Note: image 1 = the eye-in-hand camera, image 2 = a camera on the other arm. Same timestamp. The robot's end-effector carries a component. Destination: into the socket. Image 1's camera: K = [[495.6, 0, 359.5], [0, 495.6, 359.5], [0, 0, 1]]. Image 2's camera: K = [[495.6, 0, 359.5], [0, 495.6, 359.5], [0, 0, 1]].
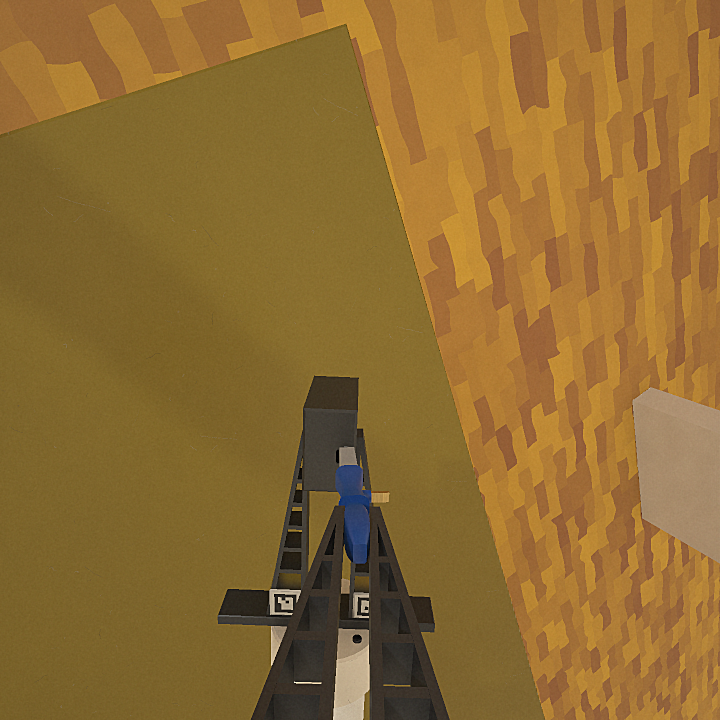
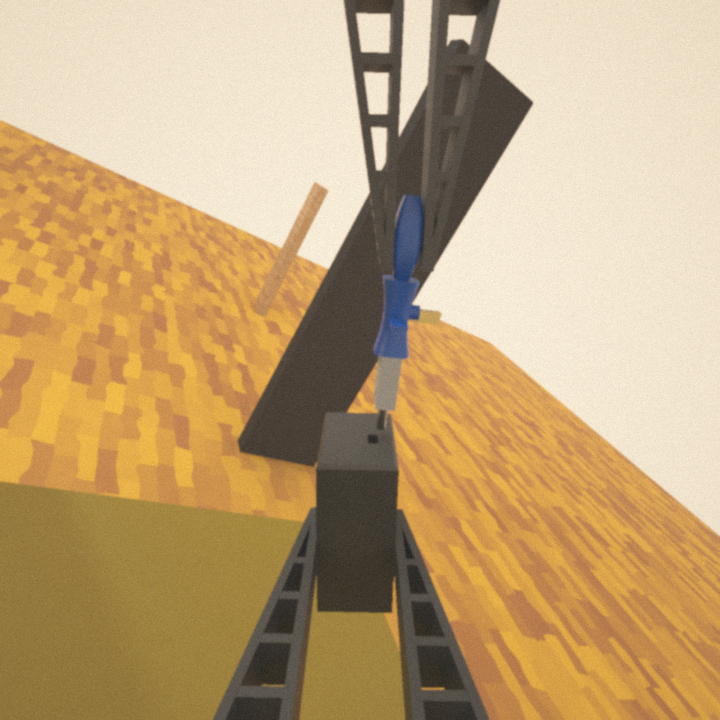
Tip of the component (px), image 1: (345, 452)
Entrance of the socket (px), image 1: (339, 456)
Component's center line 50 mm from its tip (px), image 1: (354, 514)
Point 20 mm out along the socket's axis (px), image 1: (337, 478)
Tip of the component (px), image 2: (380, 426)
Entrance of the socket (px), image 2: (372, 438)
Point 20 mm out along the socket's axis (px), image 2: (374, 379)
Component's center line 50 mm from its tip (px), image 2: (401, 272)
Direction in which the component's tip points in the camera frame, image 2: [-0.11, 0.95, 0.29]
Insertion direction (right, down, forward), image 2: [-0.02, 0.96, 0.29]
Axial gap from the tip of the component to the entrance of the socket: 0.28 cm
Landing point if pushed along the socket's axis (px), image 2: (380, 433)
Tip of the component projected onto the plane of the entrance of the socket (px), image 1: (345, 449)

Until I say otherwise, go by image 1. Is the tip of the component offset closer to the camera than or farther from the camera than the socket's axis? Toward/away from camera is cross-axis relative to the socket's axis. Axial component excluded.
Closer

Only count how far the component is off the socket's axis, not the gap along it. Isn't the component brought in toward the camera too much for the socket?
Yes

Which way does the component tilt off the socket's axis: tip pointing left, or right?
Left

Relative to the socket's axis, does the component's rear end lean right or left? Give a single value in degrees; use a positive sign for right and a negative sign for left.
5

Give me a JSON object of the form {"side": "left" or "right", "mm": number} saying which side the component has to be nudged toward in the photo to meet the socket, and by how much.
{"side": "left", "mm": 2.4}

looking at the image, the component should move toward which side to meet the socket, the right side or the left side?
the left side
